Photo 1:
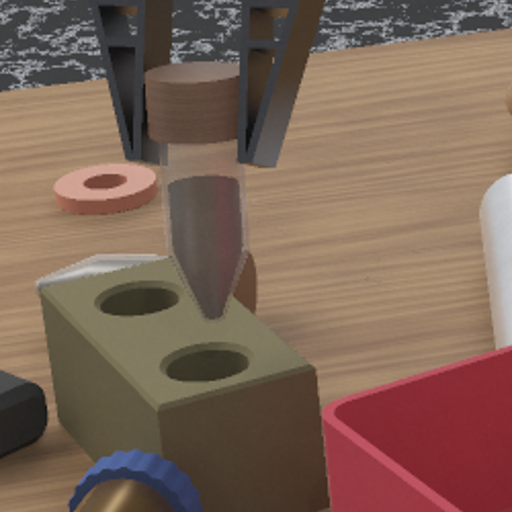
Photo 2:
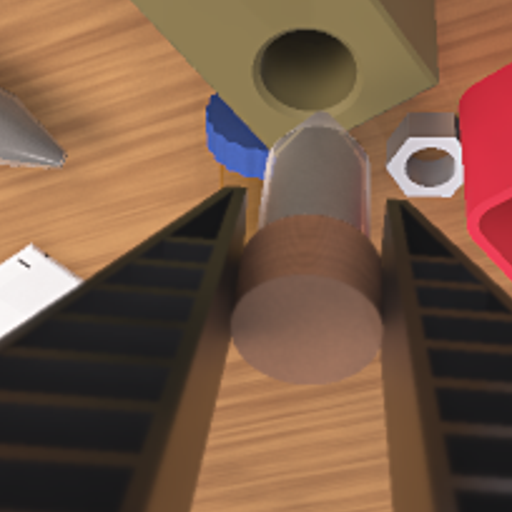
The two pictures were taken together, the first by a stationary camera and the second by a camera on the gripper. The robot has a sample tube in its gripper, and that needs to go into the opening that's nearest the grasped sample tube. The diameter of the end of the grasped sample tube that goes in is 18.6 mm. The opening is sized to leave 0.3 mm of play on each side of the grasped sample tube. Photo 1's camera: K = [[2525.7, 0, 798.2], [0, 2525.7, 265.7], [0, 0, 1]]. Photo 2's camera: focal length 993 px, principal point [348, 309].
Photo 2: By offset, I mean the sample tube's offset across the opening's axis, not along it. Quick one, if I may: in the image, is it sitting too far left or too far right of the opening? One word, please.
right

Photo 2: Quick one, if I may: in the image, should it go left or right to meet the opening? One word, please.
left

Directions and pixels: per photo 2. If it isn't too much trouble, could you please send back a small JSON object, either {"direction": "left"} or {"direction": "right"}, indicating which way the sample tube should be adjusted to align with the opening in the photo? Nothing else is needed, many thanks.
{"direction": "left"}

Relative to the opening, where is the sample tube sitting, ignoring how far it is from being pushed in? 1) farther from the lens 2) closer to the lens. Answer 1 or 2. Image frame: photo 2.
1

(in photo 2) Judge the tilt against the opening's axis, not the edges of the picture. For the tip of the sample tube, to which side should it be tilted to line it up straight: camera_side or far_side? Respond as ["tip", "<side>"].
["tip", "camera_side"]
